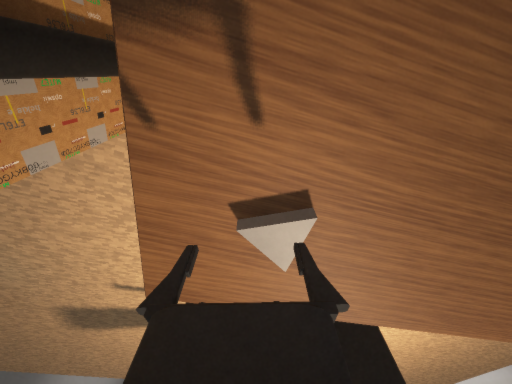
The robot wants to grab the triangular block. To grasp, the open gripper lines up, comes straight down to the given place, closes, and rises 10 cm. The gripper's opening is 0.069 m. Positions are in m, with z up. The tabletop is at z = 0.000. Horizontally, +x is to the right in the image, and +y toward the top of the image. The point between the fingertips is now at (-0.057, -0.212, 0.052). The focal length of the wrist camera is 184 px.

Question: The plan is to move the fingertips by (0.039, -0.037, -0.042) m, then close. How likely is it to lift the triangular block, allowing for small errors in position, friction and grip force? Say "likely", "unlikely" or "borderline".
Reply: unlikely

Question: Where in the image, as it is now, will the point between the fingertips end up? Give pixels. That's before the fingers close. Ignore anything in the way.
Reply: (286, 238)
